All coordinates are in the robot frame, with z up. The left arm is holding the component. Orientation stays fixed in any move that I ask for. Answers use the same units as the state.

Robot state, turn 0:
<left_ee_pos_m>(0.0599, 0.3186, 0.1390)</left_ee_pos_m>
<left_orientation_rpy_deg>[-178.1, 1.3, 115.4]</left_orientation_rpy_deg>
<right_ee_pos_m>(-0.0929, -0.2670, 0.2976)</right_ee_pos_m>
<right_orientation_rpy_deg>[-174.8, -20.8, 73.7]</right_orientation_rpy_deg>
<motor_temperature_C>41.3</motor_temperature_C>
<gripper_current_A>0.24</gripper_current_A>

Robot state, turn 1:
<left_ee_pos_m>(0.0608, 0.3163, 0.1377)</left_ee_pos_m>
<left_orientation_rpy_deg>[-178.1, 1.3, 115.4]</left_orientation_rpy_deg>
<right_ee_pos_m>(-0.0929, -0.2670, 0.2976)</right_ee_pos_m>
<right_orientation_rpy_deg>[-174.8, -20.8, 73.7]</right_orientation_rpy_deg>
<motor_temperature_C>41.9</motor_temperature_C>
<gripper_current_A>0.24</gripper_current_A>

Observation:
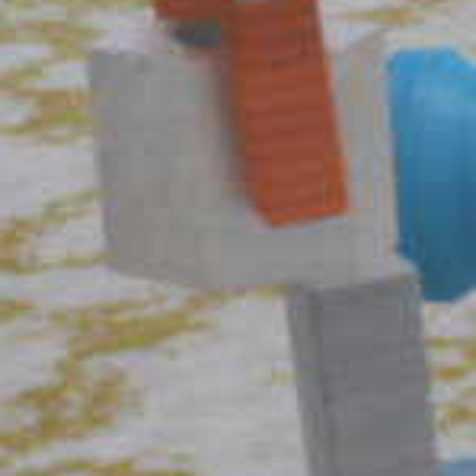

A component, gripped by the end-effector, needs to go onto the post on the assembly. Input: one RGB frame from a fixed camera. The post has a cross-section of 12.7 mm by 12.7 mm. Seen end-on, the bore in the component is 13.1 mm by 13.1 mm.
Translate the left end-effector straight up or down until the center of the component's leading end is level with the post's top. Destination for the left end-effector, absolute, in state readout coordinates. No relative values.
(0.0608, 0.3163, 0.1322)

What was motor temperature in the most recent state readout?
41.9 C
